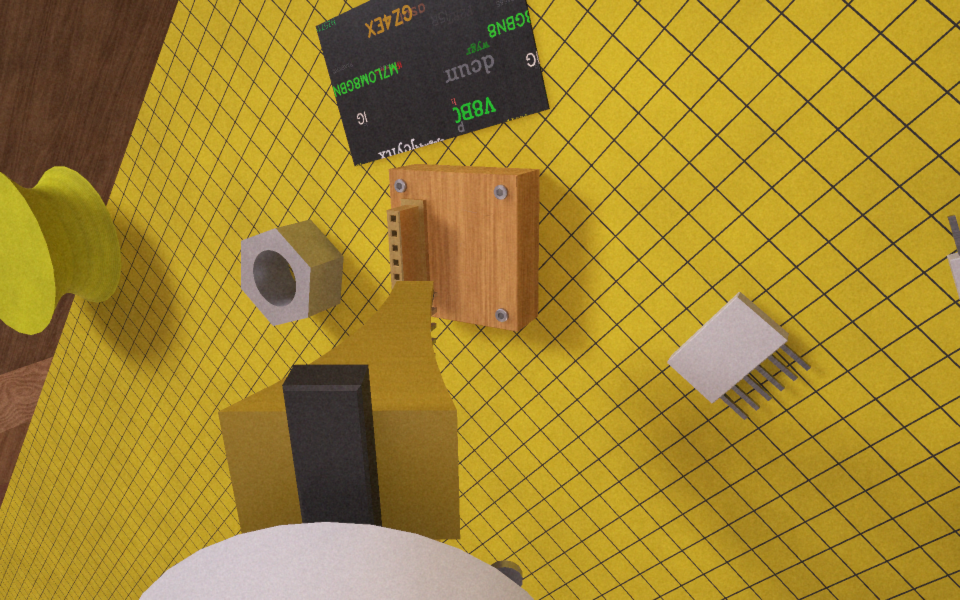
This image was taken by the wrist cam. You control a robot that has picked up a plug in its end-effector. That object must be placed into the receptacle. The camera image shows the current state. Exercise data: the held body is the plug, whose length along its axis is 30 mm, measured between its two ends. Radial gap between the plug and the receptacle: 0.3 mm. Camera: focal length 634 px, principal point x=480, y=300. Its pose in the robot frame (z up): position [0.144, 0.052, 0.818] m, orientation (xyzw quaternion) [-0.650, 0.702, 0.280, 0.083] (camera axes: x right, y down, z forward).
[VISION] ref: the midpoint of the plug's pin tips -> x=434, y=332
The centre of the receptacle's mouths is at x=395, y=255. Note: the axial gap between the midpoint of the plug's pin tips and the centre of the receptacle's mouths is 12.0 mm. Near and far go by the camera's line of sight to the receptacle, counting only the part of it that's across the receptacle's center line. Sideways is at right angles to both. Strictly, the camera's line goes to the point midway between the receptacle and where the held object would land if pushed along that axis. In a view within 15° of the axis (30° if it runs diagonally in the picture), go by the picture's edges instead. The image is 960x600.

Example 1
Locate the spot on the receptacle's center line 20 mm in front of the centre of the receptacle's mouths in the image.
x=357, y=270
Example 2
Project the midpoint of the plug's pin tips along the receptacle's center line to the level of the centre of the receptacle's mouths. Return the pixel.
x=453, y=320
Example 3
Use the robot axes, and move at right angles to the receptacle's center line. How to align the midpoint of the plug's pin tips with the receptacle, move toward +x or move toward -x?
+x
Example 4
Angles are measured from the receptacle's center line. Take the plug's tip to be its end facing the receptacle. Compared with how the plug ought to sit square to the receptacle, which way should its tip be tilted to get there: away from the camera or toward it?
Toward it
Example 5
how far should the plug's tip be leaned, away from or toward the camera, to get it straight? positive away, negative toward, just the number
-12°
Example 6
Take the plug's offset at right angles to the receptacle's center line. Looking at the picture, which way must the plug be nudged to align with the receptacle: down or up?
Up
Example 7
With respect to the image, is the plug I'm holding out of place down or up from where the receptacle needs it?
down
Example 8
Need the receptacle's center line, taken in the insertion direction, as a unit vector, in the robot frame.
[0.00, 0.00, -1.00]
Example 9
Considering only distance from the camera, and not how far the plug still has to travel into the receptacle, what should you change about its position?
Move it farther from the camera
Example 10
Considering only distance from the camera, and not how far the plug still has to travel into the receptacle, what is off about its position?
It is too close to the camera
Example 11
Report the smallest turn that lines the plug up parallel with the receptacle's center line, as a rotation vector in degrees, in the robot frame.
[-12, -2, 0]
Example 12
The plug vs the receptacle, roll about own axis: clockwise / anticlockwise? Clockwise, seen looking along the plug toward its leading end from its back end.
clockwise
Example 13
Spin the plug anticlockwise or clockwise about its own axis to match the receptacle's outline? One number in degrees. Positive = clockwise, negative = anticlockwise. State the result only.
-2
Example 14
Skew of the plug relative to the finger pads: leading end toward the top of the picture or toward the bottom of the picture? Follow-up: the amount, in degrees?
Unclear from this view: probably between 19° up and 14° down. A closer look or another angle would help.
